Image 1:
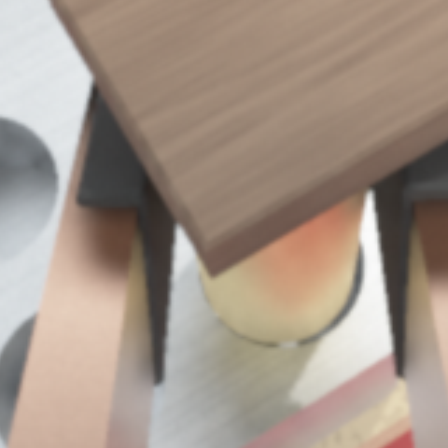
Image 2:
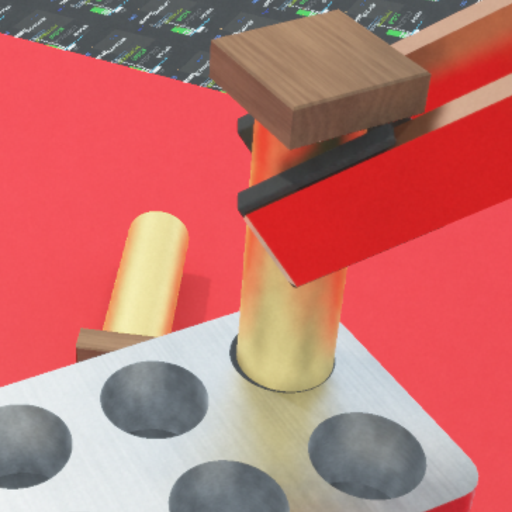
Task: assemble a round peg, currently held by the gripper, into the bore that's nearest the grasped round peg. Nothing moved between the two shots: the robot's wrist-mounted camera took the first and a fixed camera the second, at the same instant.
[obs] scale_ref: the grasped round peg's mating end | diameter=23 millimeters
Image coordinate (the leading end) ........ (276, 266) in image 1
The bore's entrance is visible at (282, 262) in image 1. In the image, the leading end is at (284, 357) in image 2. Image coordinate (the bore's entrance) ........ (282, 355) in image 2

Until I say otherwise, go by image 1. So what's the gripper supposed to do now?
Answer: It's lined up and straight, so slide it straight in.
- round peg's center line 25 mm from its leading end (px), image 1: (275, 214)
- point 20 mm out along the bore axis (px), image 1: (281, 222)
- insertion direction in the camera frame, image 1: [0.00, 0.46, 0.89]
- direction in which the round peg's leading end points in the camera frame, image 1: [0.01, 0.46, 0.89]
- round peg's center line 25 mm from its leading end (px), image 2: (293, 277)
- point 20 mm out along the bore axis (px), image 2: (289, 291)
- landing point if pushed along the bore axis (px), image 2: (284, 357)
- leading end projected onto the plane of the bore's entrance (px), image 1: (276, 266)
